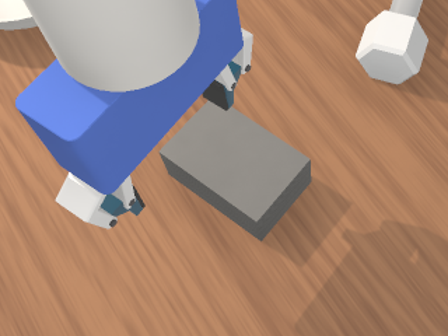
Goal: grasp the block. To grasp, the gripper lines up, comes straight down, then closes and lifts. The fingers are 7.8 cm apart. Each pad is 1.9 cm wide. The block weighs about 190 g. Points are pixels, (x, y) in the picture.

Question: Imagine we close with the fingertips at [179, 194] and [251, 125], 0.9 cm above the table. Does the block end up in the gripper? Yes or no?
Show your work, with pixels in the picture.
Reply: Way in: clear.
The fingers overlap it by 2.9 cm from their tips.
Width at the pads: 6.2 cm
Once gripped, the pads press on it about 5° from head-on.
Weight: about 190 g
Center of mass: [237, 167], 2.2 cm horizontally from the middle of where it's gripped
The pads can hold that.
Answer: Yes
